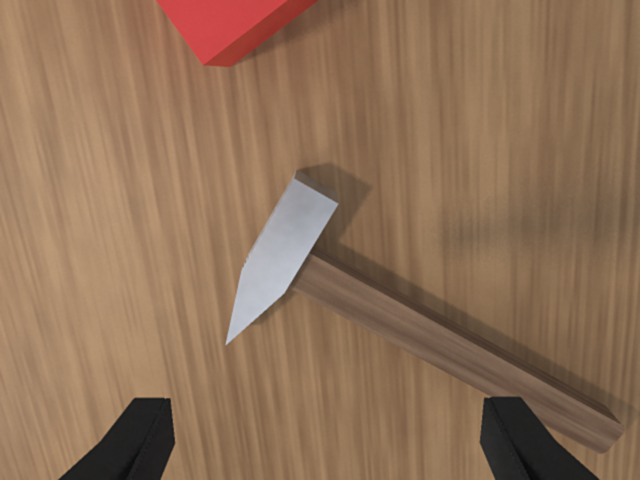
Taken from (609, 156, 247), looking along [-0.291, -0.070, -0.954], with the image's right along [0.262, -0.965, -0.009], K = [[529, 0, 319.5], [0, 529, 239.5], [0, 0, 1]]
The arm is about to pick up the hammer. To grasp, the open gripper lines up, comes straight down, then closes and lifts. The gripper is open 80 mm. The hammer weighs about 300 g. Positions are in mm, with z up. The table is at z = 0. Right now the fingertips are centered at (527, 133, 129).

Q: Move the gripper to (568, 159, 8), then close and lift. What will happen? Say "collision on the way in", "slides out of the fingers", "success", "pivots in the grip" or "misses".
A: slides out of the fingers

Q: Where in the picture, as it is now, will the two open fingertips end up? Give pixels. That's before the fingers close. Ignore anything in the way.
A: (205, 165) and (382, 163)

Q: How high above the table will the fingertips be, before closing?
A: 8 mm

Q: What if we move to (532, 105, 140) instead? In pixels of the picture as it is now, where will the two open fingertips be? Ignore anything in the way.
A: (276, 457) and (608, 456)

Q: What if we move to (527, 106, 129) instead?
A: (272, 443) and (577, 443)

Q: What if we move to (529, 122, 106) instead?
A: (228, 375) and (494, 374)

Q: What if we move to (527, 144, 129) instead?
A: (128, 410) and (438, 409)
